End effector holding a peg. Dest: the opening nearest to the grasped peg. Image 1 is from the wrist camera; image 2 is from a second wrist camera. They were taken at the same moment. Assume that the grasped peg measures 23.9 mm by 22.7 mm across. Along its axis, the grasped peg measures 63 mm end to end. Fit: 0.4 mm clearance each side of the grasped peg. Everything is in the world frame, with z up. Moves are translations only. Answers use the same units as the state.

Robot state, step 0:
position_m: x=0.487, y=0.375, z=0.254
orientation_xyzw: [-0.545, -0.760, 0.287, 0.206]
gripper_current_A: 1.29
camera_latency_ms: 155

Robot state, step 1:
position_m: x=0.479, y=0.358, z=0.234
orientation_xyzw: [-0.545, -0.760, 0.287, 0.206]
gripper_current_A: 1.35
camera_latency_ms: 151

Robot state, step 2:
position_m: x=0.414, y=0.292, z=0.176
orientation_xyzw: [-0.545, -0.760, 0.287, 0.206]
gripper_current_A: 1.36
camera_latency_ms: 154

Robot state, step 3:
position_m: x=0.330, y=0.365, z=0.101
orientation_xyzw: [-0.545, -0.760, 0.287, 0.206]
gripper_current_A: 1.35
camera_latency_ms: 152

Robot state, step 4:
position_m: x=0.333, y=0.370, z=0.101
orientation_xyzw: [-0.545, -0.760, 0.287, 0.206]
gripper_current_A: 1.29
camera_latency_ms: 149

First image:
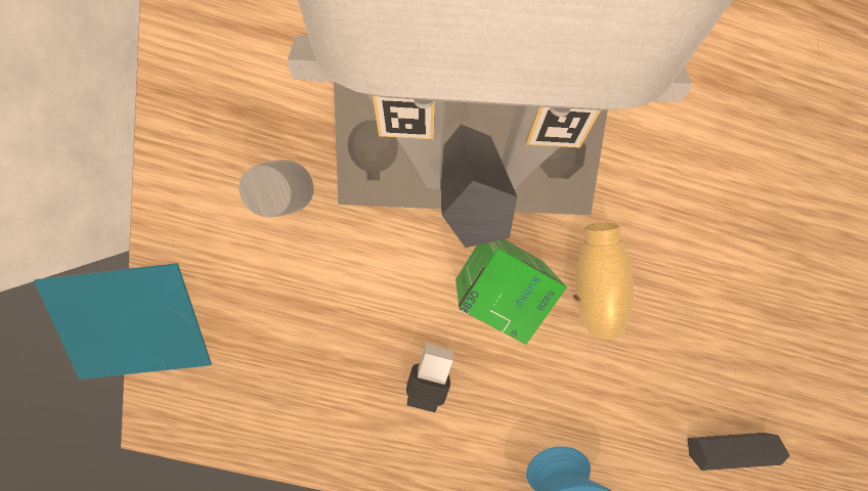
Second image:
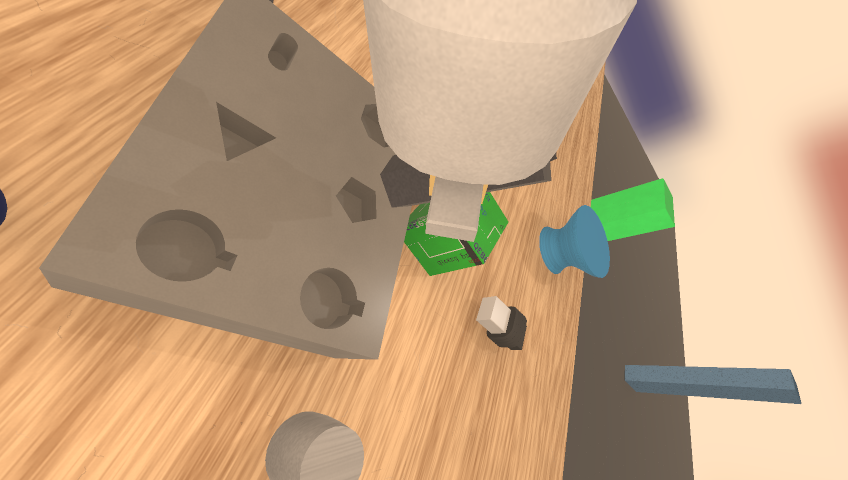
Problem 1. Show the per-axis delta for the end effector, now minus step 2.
x=-0.081, y=0.078, z=-0.075

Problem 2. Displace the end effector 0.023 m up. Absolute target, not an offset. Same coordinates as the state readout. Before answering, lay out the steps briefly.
Now at x=0.333, y=0.370, z=0.101
Move by x=0.000, y=0.000, z=0.023
x: 0.333 + 0.000 = 0.333
y: 0.370 + 0.000 = 0.370
z: 0.101 + 0.023 = 0.124
Answer: x=0.333, y=0.370, z=0.124
